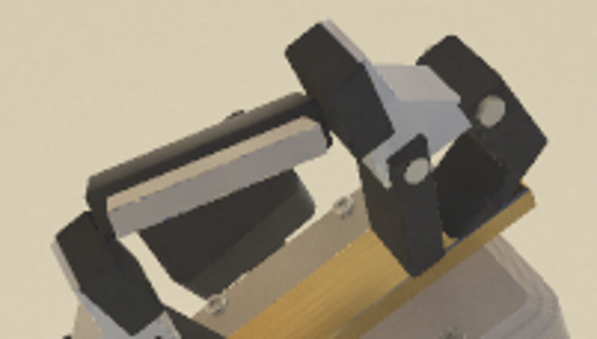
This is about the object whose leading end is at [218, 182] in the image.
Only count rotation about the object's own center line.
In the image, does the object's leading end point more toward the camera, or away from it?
Toward
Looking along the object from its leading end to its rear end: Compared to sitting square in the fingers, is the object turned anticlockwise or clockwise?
Clockwise
